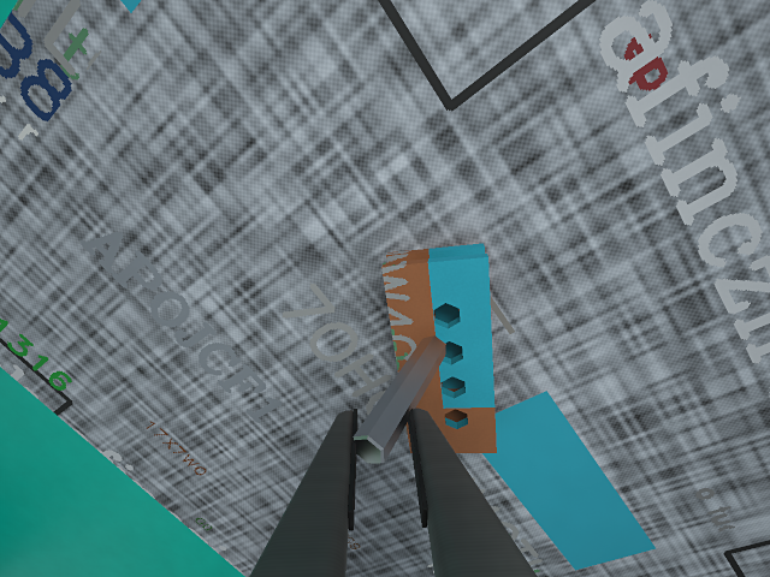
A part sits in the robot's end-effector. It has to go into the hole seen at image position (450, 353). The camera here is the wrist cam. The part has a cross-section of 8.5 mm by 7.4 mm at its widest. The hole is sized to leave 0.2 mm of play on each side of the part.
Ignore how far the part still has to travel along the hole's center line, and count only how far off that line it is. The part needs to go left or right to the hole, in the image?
Right

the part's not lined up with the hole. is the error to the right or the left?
to the left

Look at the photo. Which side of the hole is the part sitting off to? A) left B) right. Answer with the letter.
A

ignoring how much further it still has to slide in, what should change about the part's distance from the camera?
make it farther

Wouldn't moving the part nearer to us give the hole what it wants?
No

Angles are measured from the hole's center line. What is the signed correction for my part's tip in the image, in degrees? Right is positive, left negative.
-19°

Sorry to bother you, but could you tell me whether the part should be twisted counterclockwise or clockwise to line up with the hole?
Counterclockwise
